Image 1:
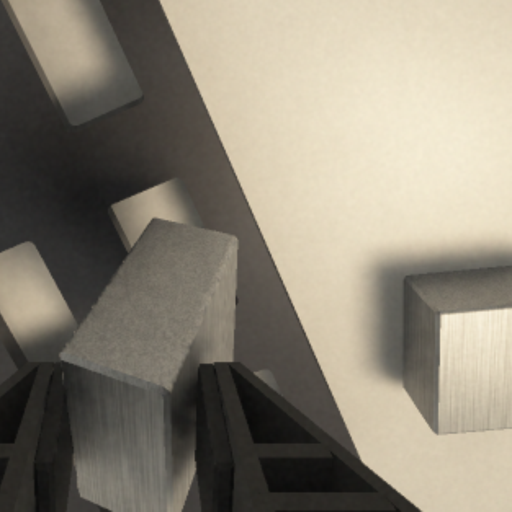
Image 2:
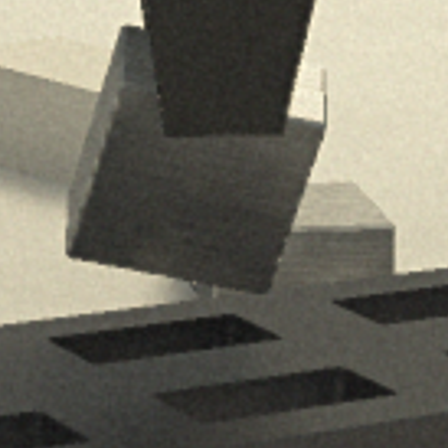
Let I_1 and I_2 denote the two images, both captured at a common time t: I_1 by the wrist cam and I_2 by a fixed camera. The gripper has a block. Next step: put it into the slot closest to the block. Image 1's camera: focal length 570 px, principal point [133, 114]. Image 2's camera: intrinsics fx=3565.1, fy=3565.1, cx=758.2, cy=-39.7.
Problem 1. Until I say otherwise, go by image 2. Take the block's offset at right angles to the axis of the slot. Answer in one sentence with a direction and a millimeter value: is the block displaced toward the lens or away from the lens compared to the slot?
It is displaced 2.5 mm away from the lens.
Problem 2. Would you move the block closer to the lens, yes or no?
Yes
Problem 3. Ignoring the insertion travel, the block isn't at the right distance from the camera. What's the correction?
Bring it closer to the camera.
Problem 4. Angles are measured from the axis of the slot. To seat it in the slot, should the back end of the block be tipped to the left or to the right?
left
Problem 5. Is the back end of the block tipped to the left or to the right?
right
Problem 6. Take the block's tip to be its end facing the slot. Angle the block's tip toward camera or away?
toward
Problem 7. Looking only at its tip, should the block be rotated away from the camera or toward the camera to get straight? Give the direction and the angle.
Toward the camera, 24°
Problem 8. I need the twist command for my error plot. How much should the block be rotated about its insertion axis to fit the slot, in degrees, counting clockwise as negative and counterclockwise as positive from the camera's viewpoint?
25°
